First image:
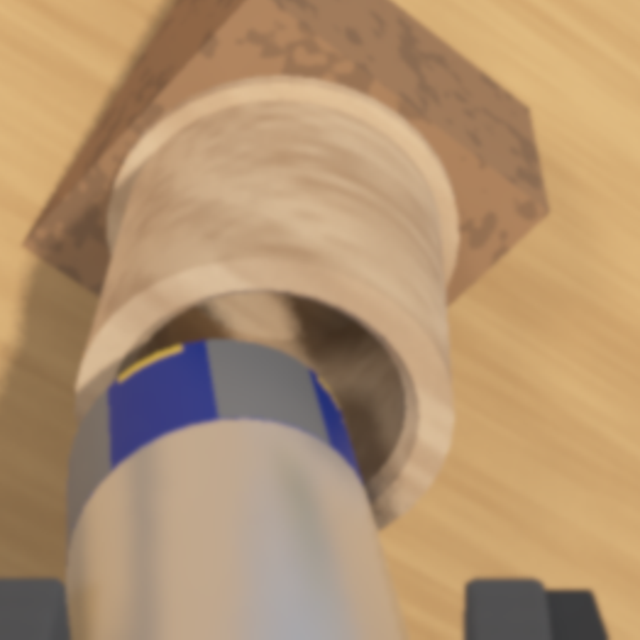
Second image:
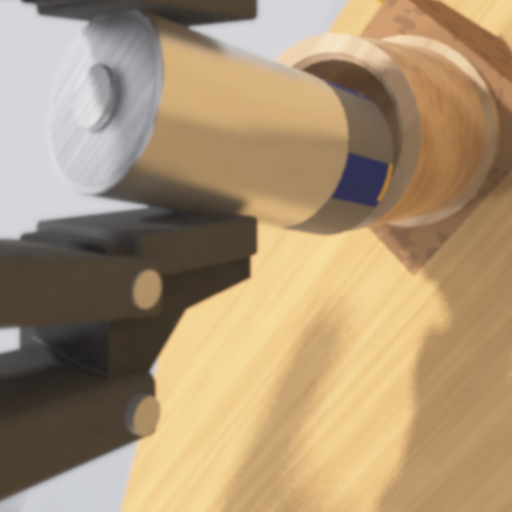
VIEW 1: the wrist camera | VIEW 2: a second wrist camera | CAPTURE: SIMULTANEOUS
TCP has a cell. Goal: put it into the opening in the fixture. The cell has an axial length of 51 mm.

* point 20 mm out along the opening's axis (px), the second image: (261, 134)
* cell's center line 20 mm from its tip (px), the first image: (233, 617)
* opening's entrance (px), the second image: (327, 132)

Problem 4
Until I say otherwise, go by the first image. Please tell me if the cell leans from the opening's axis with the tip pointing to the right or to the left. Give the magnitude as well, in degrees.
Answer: left, 11°
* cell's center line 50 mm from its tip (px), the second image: (98, 98)
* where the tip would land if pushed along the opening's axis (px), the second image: (339, 160)

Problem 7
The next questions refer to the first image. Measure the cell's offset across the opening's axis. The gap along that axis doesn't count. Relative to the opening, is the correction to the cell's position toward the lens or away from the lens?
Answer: Toward the lens

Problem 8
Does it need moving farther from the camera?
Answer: No.
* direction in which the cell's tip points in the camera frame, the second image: [0.73, 0.21, 0.65]
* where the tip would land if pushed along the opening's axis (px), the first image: (213, 437)
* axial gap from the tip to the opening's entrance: 3.0 mm

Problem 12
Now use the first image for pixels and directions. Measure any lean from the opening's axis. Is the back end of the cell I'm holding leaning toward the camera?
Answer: Yes.

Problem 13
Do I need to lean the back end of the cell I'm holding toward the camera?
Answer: No.
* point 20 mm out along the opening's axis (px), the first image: (246, 591)
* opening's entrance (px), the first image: (264, 416)
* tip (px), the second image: (330, 161)
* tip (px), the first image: (209, 460)

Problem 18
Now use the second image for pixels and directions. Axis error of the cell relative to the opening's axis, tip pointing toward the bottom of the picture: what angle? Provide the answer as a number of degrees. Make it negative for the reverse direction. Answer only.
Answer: +12

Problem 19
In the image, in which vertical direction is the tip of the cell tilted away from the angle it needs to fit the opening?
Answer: Down
